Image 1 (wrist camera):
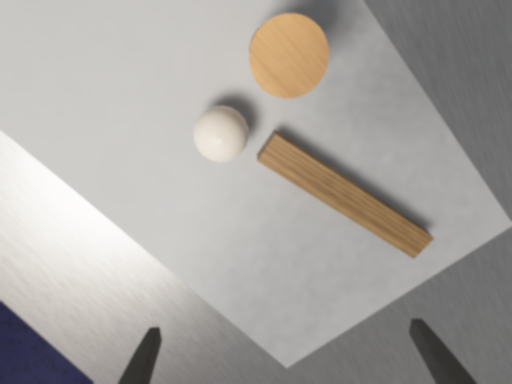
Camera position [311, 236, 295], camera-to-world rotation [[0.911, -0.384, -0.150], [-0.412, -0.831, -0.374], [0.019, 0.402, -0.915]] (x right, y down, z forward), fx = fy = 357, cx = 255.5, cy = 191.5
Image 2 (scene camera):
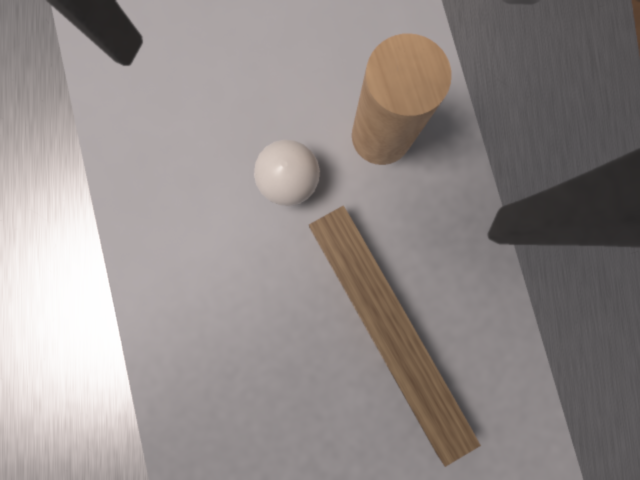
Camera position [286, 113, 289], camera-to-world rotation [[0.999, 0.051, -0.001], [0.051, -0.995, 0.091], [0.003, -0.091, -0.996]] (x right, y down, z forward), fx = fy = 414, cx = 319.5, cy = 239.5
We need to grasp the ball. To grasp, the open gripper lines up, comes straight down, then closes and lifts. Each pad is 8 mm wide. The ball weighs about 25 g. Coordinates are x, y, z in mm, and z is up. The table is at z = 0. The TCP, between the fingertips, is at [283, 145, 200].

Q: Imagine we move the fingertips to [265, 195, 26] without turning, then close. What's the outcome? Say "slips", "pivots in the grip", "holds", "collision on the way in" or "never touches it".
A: slips

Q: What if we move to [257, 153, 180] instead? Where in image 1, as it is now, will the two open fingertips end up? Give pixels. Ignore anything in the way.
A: [104, 303] and [320, 296]

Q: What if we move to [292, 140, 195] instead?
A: [191, 323] and [431, 316]

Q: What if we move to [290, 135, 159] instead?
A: [203, 275] and [392, 269]

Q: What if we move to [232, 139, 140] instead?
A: [107, 286] and [272, 281]

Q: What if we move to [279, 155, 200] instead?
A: [134, 316] and [391, 307]

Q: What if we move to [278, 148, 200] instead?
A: [141, 331] and [391, 323]

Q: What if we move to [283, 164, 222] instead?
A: [106, 346] and [425, 335]
